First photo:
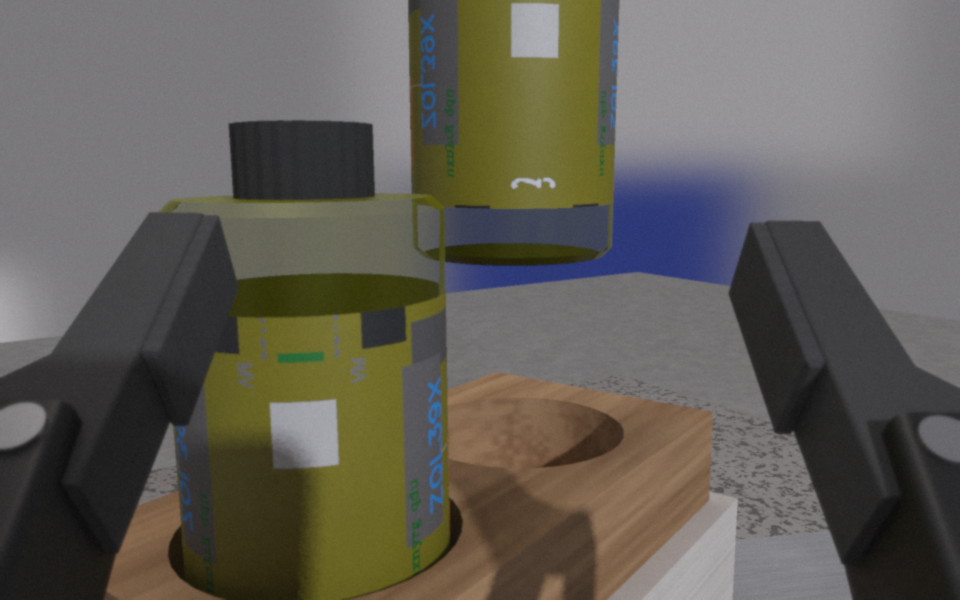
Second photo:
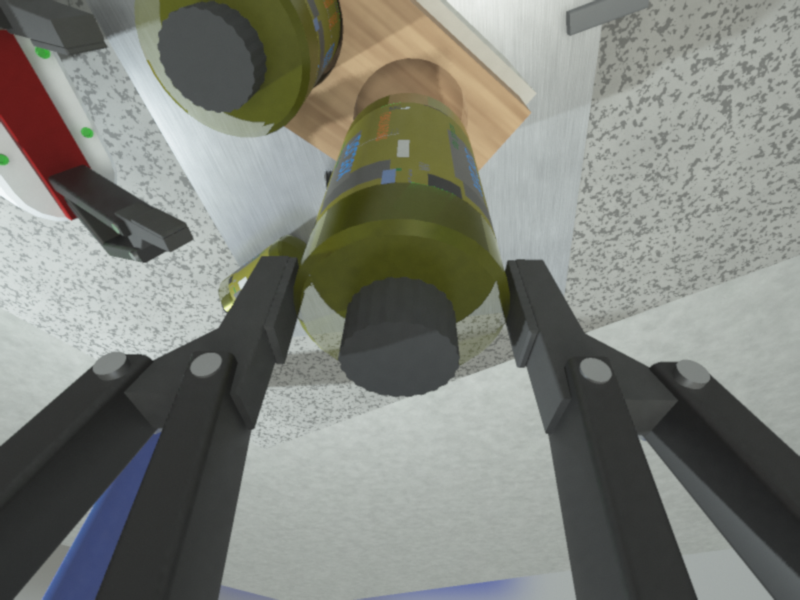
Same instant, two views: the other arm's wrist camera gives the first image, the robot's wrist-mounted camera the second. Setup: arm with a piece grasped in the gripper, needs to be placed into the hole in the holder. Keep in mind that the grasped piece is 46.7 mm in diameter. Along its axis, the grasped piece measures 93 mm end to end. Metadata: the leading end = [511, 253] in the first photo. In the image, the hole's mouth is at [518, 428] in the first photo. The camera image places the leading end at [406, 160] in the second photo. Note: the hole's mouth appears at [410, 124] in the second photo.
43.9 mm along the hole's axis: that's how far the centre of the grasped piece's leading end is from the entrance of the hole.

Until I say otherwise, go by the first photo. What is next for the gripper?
It's lined up and straight, so guide it straight in.
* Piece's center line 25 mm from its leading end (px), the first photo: [512, 145]
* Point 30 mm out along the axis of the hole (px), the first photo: [518, 309]
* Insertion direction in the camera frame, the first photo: [0.01, 0.99, 0.17]
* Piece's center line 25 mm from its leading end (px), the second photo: [405, 193]
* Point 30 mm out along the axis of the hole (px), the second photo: [411, 150]
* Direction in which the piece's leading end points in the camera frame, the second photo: [0.03, -0.68, 0.73]
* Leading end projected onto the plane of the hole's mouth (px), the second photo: [406, 120]
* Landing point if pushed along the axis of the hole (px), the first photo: [512, 430]
